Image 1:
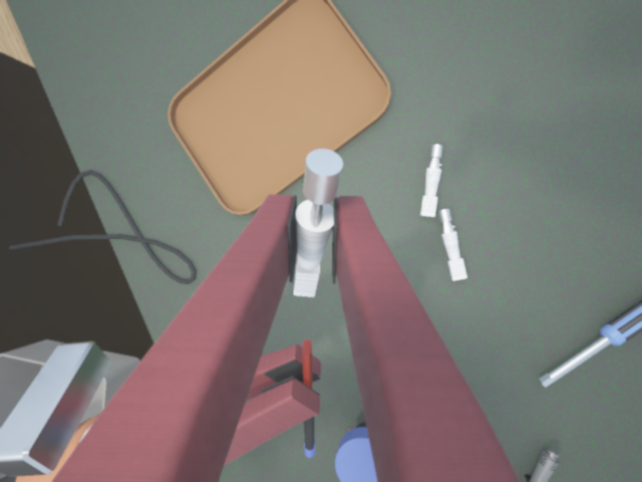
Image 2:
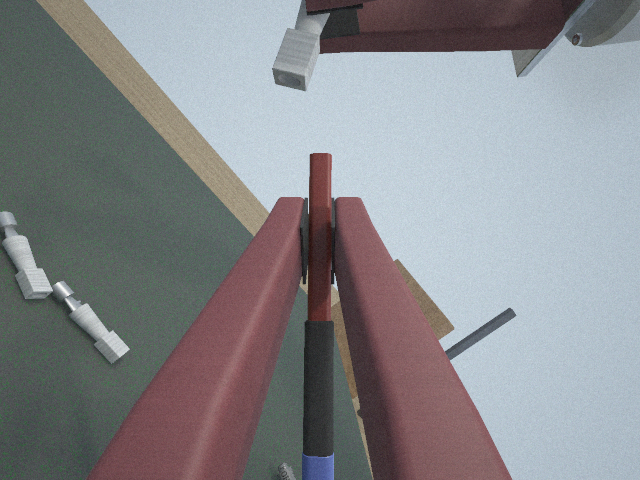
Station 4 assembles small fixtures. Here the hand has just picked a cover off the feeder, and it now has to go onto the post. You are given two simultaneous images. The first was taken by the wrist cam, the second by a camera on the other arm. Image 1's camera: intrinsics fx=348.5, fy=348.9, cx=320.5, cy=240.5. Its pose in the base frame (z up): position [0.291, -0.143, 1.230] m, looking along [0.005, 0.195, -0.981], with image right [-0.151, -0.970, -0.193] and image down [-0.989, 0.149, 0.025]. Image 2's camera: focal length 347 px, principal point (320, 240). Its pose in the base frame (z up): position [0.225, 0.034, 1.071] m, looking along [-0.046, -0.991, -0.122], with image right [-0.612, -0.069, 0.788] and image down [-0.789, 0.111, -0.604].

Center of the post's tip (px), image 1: (307, 347)
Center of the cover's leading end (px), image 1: (305, 282)
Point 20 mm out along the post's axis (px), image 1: (306, 319)
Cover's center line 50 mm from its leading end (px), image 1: (317, 207)
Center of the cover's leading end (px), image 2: (289, 80)
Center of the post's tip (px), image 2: (320, 155)
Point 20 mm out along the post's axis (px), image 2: (321, 105)
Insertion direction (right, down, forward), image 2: [-0.01, 0.99, -0.14]
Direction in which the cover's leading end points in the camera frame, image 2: [-0.28, 0.93, -0.23]
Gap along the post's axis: 30 mm
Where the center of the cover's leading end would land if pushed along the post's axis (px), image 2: (287, 154)
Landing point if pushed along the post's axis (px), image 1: (306, 325)

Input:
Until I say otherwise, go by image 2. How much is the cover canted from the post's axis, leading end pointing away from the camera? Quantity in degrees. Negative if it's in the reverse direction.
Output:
-5

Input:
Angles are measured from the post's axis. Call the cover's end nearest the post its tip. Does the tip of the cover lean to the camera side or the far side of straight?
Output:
It leans to the camera side, by 5°.

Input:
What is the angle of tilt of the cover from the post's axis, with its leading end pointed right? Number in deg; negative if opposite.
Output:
-16

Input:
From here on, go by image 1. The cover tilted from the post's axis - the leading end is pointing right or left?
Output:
Left

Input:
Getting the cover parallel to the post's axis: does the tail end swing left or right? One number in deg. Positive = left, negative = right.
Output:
5
